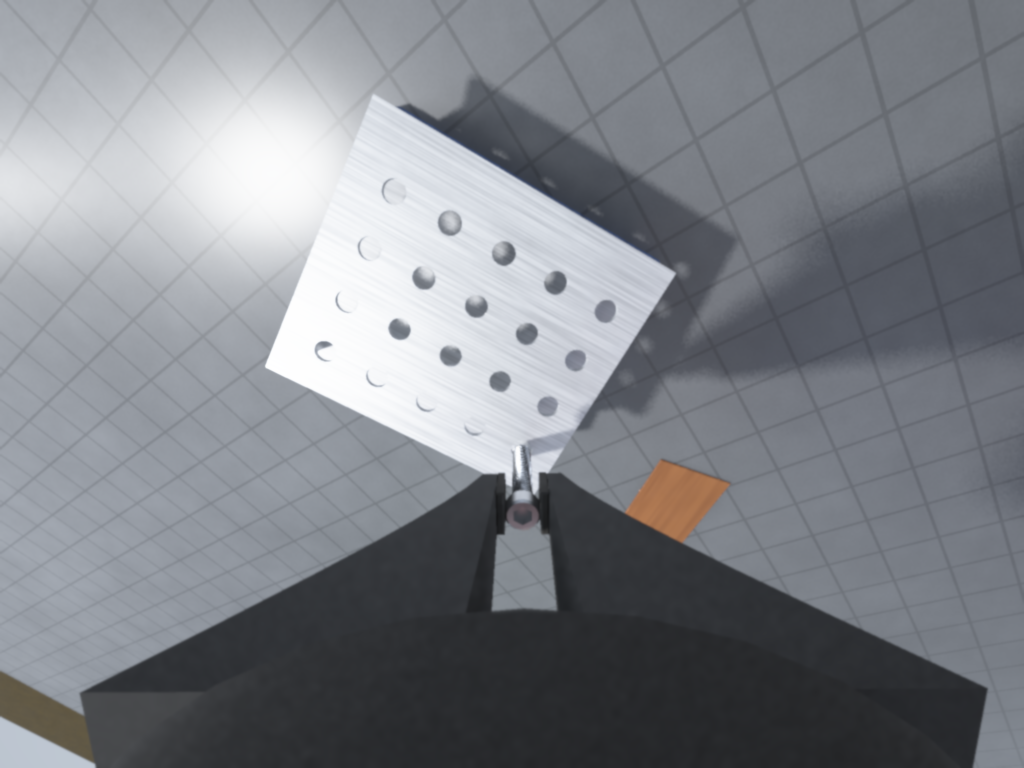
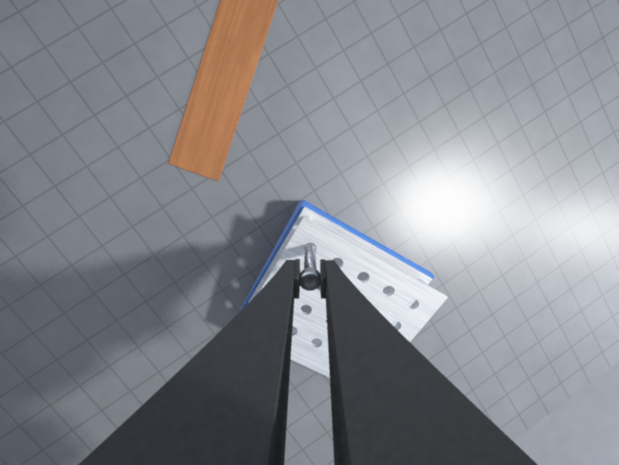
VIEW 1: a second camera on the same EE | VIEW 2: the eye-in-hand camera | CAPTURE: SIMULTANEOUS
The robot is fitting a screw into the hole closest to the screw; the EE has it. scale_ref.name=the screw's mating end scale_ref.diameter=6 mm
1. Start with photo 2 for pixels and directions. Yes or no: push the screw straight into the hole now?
Yes. It's lined up and straight, so guide it straight in.
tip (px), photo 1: (521, 452)
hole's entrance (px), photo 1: (521, 449)
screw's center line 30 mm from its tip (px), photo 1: (522, 502)
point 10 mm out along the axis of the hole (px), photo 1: (522, 464)
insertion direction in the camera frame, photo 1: [0.01, -0.31, 0.95]
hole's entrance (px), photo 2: (310, 248)
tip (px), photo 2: (310, 249)
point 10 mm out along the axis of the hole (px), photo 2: (310, 255)
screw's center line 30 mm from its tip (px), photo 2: (310, 275)
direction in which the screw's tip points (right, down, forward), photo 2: [0.00, -0.32, 0.95]
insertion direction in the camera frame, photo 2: [0.00, -0.32, 0.95]
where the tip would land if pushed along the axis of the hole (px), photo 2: (310, 248)
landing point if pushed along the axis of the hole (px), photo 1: (521, 450)
